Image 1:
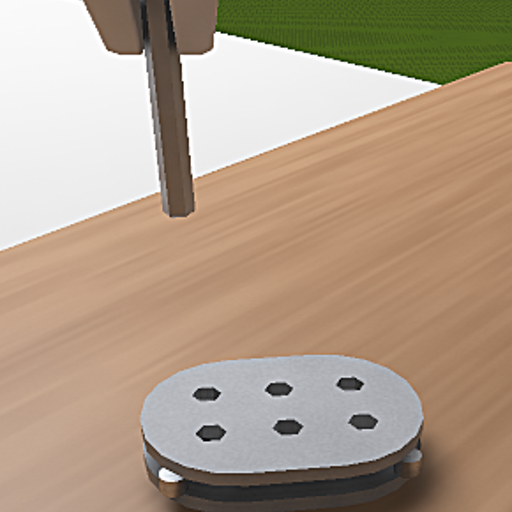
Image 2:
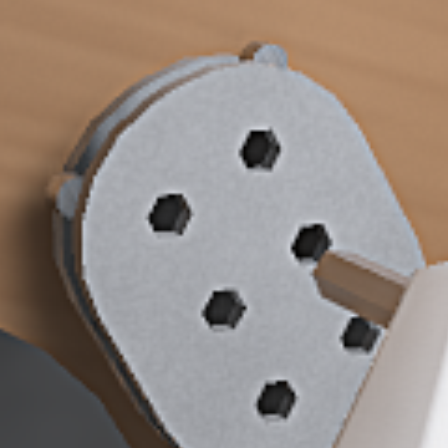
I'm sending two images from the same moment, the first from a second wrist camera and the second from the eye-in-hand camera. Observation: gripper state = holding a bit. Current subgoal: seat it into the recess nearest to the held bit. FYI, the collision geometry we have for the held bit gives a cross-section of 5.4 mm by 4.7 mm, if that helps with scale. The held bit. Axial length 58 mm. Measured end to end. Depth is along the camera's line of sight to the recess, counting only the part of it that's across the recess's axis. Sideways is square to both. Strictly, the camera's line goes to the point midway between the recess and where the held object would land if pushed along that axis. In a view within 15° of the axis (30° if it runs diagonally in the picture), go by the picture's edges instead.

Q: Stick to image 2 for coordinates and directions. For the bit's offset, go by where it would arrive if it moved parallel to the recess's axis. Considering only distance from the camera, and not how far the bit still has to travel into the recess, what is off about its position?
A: It is too close to the camera
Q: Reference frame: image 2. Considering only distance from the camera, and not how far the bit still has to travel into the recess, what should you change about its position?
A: Move it farther from the camera
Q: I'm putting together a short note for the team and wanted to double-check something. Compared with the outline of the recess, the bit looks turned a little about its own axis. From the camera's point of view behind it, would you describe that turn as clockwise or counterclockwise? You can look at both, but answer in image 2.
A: Clockwise
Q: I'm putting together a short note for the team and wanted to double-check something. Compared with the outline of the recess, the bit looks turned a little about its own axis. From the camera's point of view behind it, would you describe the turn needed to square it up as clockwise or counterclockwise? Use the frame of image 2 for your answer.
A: Counterclockwise
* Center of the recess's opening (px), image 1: (211, 433)
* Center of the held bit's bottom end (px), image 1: (179, 212)
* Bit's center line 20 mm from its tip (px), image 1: (166, 92)
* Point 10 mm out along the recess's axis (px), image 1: (209, 387)
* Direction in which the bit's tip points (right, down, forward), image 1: [0.04, 0.85, 0.53]
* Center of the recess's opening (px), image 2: (170, 215)
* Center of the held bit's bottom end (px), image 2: (334, 273)
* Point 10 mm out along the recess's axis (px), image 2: (205, 232)
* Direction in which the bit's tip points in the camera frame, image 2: [-0.52, -0.08, 0.85]
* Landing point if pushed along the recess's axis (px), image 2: (158, 191)
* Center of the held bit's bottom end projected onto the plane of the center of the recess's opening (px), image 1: (192, 433)
